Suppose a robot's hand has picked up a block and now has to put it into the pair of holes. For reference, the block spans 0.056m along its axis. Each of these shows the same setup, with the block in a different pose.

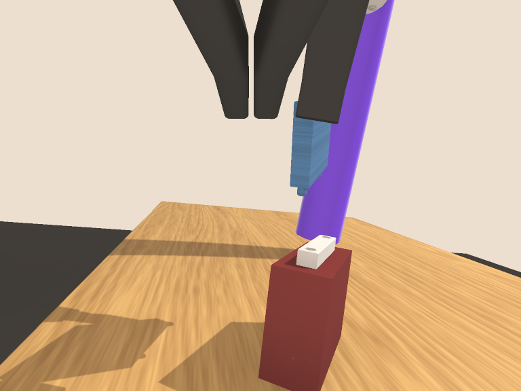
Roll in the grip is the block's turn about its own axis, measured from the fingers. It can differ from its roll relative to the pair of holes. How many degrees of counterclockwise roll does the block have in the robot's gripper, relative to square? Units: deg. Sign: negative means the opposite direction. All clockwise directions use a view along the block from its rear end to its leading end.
-13.5
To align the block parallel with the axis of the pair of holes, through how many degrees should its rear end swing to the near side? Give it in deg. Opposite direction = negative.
-15.7
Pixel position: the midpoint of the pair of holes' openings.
(319, 242)
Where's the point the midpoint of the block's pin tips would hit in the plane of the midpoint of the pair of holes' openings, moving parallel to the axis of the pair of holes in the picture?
(303, 235)
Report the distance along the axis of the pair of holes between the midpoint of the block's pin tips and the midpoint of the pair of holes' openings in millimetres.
34.7 mm

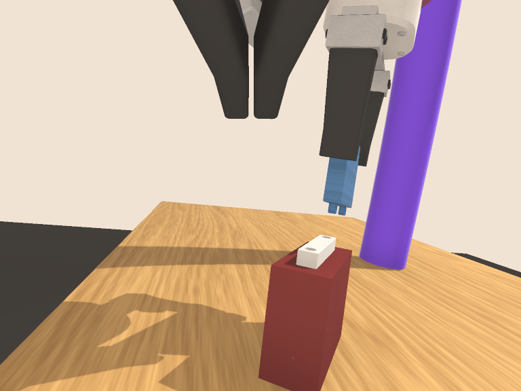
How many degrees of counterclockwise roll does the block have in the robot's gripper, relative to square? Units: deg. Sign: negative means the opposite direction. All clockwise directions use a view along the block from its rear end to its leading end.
0.0
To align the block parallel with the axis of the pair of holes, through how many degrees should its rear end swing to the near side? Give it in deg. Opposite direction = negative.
+6.5
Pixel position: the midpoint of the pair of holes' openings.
(319, 242)
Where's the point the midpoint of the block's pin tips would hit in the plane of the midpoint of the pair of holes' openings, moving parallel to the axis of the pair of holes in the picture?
(334, 235)
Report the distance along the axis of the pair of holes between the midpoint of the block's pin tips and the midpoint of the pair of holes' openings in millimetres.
15.4 mm

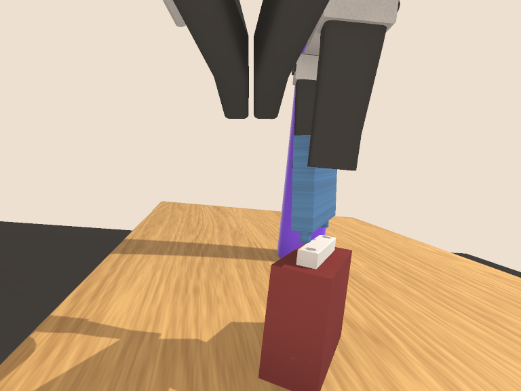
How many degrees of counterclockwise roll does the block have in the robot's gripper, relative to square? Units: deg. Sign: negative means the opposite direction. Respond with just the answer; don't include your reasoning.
-25.0
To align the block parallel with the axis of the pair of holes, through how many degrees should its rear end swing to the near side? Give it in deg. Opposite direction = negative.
-2.5
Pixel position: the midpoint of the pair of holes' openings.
(319, 242)
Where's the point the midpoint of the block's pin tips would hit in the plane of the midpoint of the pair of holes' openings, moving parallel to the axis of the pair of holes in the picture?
(314, 245)
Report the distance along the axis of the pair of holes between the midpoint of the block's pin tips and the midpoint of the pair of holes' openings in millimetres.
7.1 mm

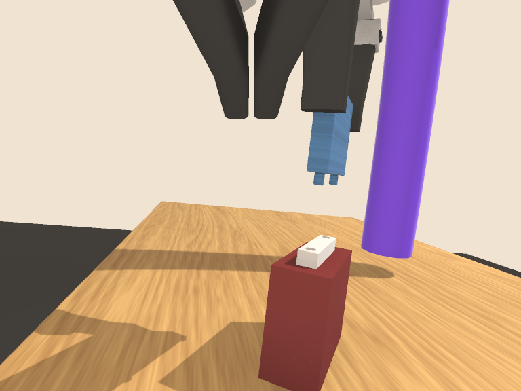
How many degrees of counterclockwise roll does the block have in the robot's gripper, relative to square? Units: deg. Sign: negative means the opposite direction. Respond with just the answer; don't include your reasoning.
0.0
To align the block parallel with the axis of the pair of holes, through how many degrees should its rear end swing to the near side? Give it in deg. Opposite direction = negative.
0.0
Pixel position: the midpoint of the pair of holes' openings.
(319, 242)
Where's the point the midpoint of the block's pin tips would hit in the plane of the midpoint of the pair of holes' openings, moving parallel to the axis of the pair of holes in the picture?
(319, 242)
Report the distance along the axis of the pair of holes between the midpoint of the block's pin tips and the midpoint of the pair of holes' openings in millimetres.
36.4 mm

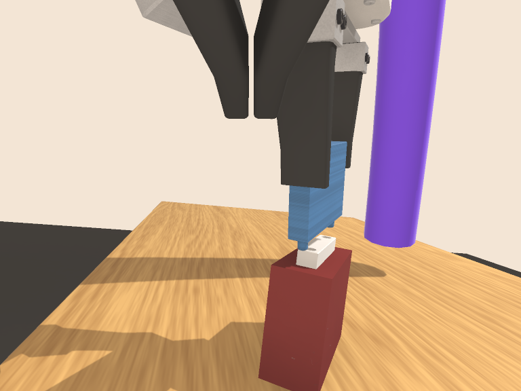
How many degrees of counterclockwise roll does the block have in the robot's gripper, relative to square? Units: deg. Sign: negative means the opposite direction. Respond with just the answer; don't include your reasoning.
-7.4
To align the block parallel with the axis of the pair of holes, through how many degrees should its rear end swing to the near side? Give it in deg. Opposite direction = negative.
-10.0
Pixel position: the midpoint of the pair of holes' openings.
(319, 242)
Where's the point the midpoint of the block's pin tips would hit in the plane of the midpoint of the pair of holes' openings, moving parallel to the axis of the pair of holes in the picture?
(316, 244)
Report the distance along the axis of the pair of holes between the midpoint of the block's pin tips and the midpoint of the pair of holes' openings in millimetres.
4.7 mm

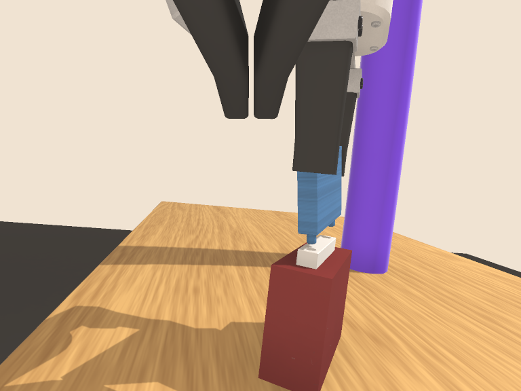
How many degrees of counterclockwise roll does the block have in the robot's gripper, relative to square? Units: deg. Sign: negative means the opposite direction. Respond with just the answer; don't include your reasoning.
-8.9
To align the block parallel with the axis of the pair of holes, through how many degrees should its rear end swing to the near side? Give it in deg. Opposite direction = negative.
-5.4
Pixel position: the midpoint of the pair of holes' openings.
(319, 242)
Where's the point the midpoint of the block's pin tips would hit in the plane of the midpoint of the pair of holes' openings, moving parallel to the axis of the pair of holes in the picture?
(321, 240)
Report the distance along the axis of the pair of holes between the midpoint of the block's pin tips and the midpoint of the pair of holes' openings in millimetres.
4.7 mm

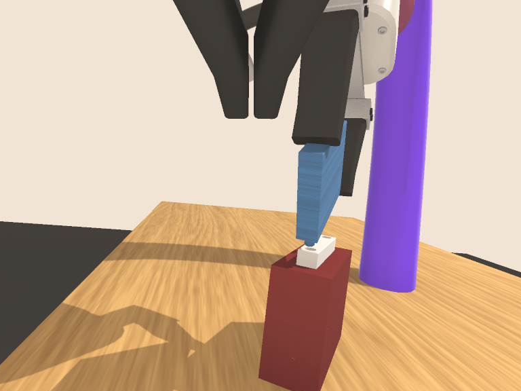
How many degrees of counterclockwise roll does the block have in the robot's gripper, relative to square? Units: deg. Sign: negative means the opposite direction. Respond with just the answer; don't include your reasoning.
+3.1
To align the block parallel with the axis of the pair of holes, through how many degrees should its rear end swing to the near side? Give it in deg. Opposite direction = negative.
-24.7
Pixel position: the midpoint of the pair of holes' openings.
(319, 242)
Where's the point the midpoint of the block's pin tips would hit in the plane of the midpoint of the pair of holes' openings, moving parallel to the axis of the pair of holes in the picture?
(317, 244)
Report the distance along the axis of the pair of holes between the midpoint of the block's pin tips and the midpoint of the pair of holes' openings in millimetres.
13.0 mm

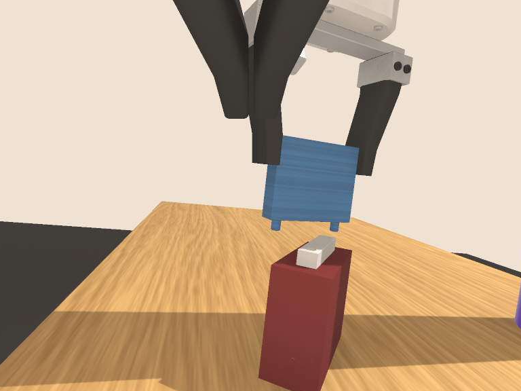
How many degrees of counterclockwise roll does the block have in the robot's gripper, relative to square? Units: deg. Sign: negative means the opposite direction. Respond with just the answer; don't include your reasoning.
+1.1
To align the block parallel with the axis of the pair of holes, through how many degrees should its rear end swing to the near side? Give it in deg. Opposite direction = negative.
0.0
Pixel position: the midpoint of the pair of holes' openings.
(319, 242)
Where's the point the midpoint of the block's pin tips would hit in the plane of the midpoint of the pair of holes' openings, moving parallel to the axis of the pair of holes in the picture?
(304, 240)
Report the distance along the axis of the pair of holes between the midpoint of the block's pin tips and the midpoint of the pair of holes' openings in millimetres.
6.4 mm
